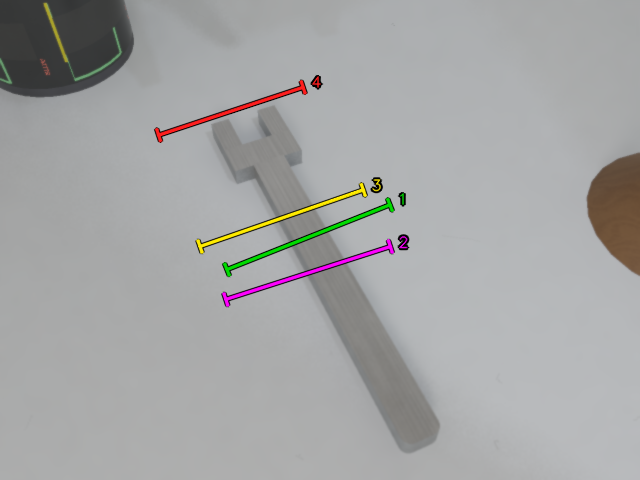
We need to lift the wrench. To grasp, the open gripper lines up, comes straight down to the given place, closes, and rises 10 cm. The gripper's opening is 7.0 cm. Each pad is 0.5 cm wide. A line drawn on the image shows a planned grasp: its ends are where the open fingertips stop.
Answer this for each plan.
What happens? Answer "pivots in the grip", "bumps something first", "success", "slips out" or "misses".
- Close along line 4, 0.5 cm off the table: misses
